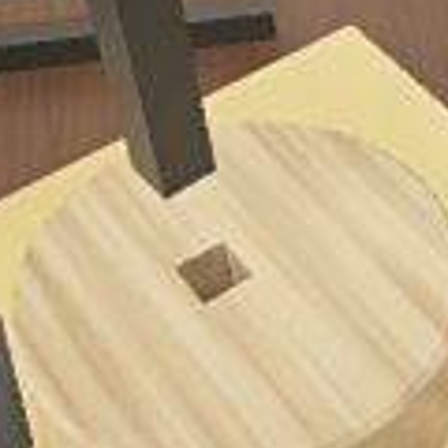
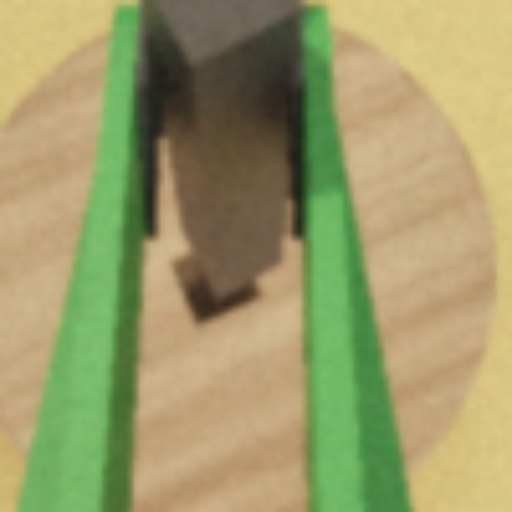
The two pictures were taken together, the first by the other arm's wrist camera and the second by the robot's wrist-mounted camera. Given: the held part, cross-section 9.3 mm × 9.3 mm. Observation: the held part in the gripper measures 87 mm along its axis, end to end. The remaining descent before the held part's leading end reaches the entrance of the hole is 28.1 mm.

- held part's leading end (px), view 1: (174, 169)
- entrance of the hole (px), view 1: (214, 271)
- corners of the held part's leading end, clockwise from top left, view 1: (131, 168), (182, 138), (217, 170), (165, 201)
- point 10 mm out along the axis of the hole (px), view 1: (205, 232)
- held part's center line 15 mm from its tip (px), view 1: (156, 95)
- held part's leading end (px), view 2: (232, 248)
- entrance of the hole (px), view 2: (215, 278)
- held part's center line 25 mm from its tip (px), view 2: (229, 196)
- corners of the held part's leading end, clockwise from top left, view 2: (181, 234), (247, 198), (283, 263), (217, 300)
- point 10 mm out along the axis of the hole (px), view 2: (213, 263)
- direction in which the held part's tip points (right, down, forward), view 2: [0.00, 0.45, 0.89]
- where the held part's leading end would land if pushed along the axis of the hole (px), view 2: (235, 295)
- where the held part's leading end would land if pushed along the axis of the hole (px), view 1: (202, 286)
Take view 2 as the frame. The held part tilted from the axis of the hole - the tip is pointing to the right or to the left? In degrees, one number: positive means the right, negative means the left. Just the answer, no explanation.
0
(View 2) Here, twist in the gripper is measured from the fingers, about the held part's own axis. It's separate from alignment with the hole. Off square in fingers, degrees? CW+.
-29°
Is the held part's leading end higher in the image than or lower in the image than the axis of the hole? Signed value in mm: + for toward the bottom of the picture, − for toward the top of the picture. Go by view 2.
2.2
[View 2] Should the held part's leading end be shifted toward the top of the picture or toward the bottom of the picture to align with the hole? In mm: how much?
up, 2.2 mm
